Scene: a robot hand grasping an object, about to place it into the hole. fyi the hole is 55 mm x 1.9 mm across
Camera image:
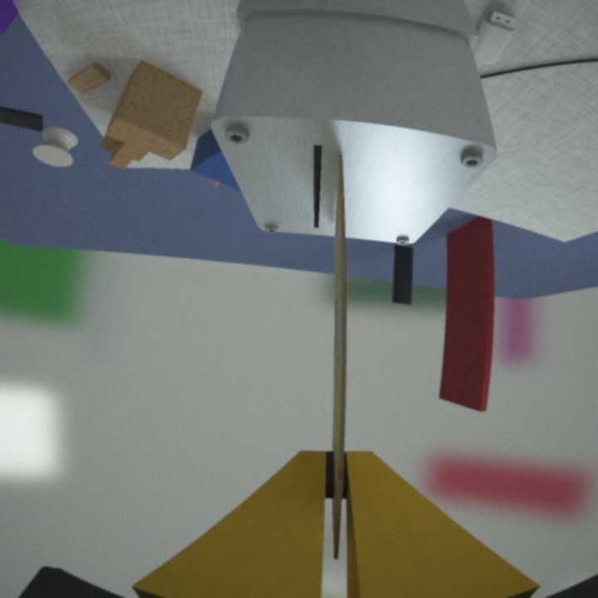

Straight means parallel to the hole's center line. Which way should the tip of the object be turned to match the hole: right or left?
Right
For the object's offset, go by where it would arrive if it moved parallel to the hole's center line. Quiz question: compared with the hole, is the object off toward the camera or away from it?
Away from it
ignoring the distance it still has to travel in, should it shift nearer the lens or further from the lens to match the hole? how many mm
nearer the lens, 2 mm
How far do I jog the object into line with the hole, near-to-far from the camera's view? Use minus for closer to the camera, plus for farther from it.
-2 mm
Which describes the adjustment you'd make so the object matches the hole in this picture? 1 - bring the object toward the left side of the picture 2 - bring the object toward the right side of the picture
1
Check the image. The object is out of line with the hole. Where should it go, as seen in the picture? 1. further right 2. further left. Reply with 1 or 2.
2
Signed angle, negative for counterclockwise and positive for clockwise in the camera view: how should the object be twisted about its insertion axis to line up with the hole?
2°
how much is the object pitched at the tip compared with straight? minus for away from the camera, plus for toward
-5°
